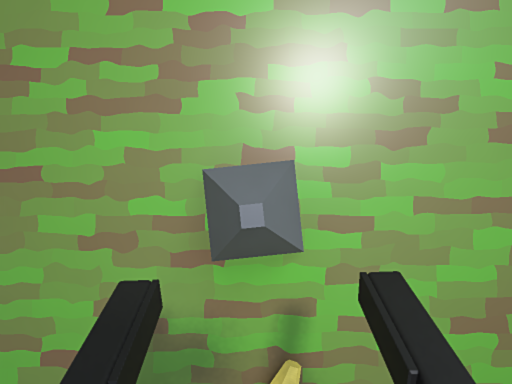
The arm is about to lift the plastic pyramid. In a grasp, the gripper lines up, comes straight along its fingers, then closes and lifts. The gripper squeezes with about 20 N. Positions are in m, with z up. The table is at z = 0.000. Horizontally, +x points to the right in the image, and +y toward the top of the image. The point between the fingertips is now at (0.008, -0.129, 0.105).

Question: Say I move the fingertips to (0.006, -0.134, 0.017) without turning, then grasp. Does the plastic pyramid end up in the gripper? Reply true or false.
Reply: false
